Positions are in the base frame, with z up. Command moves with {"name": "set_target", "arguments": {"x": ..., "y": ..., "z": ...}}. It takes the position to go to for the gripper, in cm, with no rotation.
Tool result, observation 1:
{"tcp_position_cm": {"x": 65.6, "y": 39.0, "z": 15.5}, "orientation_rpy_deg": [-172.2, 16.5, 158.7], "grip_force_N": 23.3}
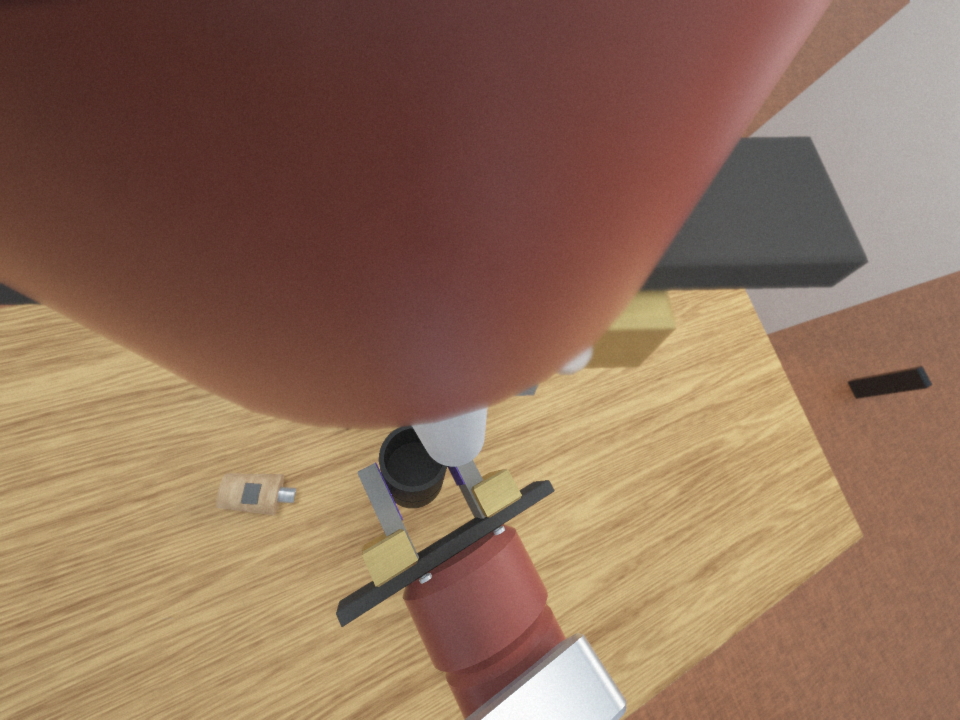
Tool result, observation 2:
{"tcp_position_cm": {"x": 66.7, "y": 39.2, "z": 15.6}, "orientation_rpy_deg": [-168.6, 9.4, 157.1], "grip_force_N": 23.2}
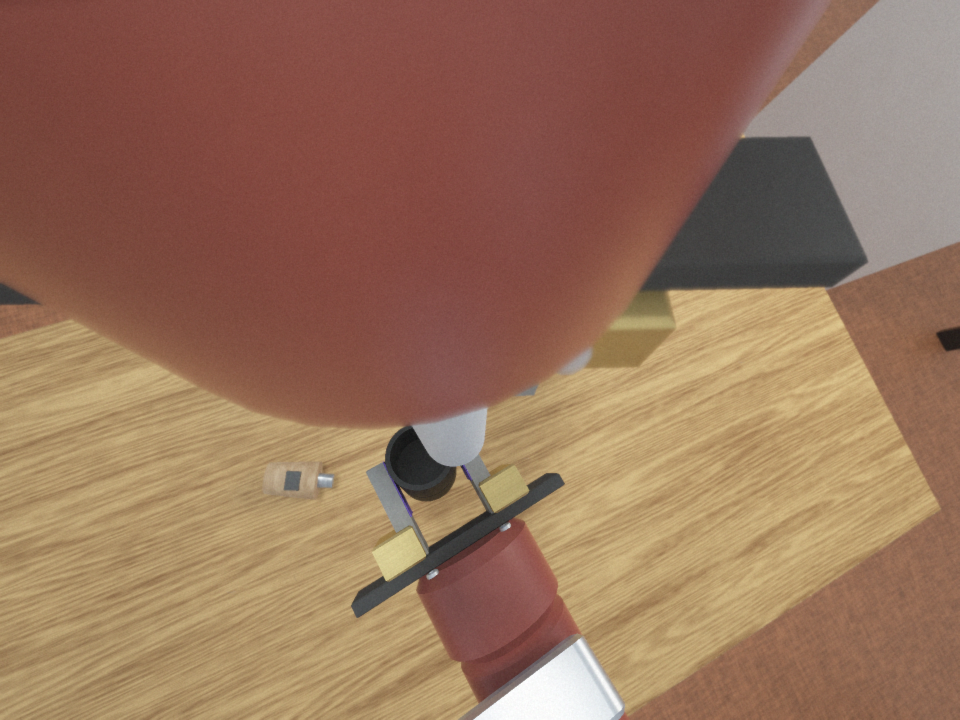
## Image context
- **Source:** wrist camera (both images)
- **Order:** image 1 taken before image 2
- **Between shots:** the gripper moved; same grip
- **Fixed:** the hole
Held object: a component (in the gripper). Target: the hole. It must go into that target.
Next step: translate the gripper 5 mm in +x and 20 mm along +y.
{"name": "set_target", "arguments": {"x": 67.2, "y": 41.2, "z": 15.6}}

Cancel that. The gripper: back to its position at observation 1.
{"name": "set_target", "arguments": {"x": 65.6, "y": 39.0, "z": 15.5}}
